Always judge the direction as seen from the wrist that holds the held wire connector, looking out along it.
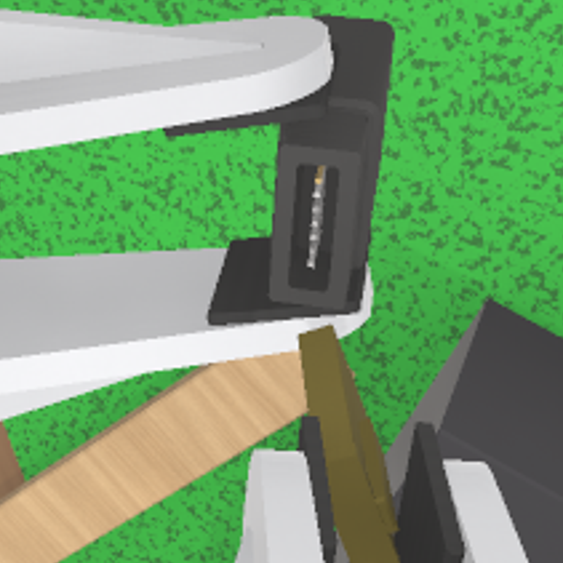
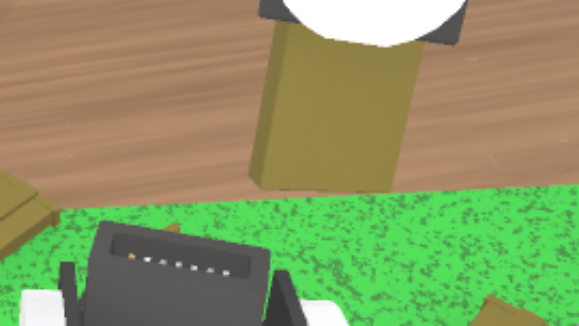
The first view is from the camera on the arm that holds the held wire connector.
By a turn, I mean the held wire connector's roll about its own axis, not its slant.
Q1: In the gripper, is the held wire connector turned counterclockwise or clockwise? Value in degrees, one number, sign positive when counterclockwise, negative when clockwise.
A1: +24
